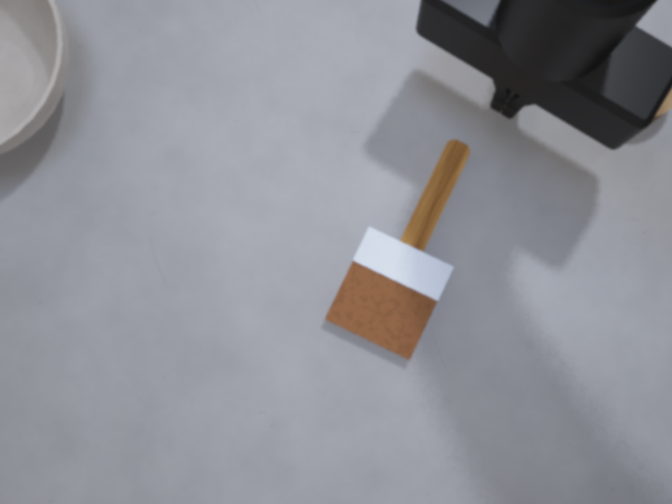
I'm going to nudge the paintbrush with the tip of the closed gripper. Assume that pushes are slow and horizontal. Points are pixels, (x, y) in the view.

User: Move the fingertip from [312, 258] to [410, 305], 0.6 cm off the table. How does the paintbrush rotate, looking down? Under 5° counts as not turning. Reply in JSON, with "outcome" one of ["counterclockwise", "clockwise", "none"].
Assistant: {"outcome": "counterclockwise"}
